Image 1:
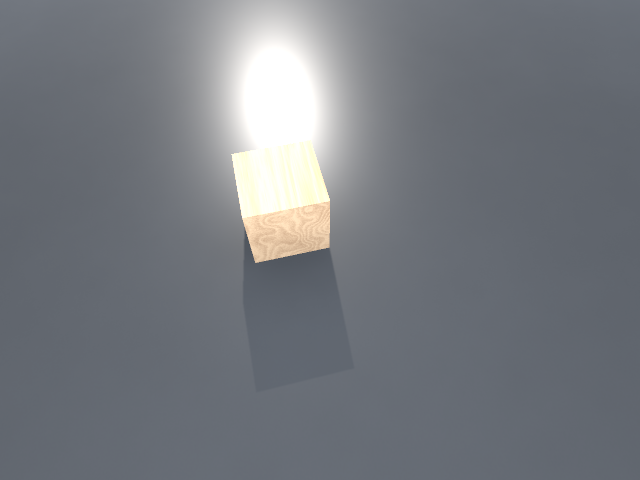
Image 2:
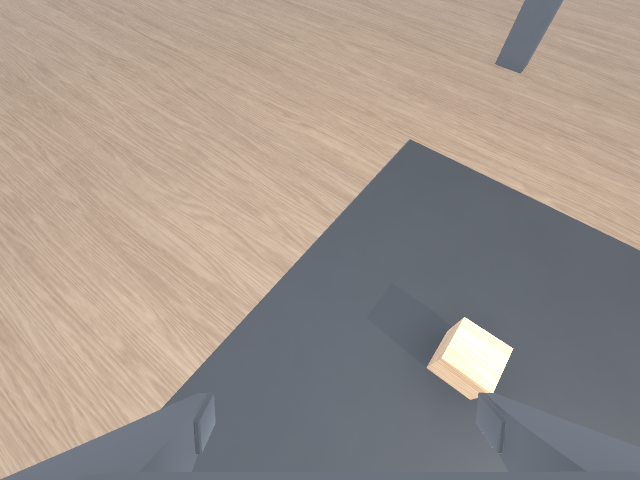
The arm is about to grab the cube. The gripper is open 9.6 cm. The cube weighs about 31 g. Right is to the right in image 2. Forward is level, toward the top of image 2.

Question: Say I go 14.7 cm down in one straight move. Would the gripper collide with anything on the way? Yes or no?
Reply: Yes
